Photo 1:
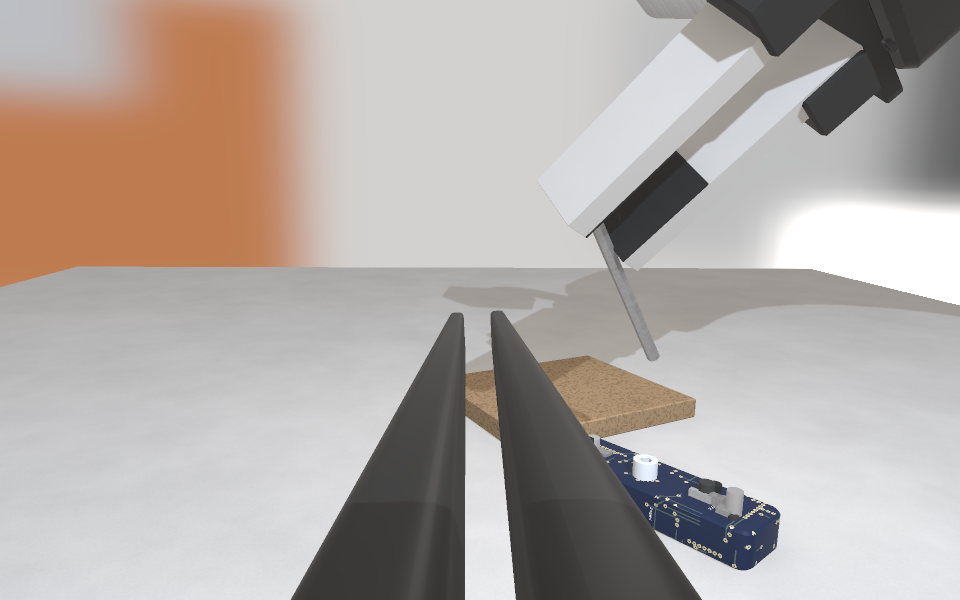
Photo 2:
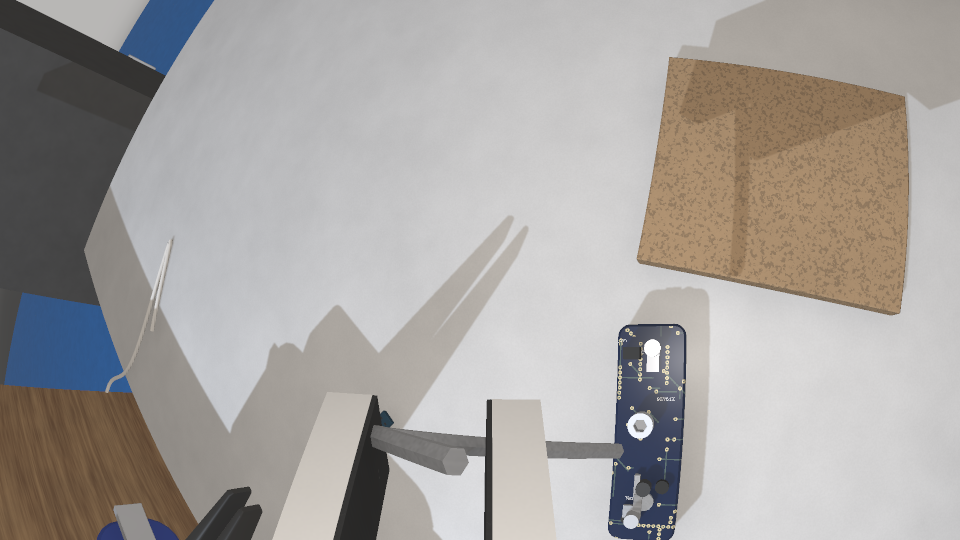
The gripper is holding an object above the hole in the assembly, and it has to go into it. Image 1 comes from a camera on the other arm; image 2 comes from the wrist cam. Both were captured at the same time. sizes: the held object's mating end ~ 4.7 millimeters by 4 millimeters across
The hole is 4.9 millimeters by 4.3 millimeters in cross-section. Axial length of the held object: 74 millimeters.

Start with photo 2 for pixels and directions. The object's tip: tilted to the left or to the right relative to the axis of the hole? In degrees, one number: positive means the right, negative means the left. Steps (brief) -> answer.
Tip at x=618, y=450
50 mm back along its center line: x=473, y=445
If it were straight, that would be at x=577, y=498
The difference has a component of 116.1 px to the left
At about 4.86 px/mm, that's 116.1 / 4.86 = 23.9 mm
Its back end leans asin(23.9 / 50) = 29° that way, so its tip points to the right
Answer: 29

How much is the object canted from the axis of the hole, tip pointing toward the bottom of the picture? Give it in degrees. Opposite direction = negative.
9

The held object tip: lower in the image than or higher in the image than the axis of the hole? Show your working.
Tip at x=618, y=450, hole at x=640, y=426
Gap along the axis ≈ 40.9 mm
Pushed straight in, it lands at x=634, y=430
Its miss has a component of 4.4 px toward the bottom of the picture
Scale that way ≈ 2.73 px/mm
Offset = 4.4 / 2.73 = 1.6 mm
Answer: Lower
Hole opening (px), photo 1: x=645, y=459
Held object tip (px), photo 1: x=653, y=358
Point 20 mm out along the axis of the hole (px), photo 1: x=649, y=409
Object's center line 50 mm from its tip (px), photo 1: x=604, y=242
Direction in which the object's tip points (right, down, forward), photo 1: [0.44, 0.81, 0.39]
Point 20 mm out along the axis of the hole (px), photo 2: x=633, y=434
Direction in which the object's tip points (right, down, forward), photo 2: [0.79, 0.27, 0.55]
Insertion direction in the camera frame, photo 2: [0.41, 0.18, 0.89]
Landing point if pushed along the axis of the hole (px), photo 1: x=646, y=462

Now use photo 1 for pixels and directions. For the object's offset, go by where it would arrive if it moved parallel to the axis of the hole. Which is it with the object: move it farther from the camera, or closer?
Move it farther from the camera, 2.6 mm.

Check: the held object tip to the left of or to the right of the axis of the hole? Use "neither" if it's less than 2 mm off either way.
neither
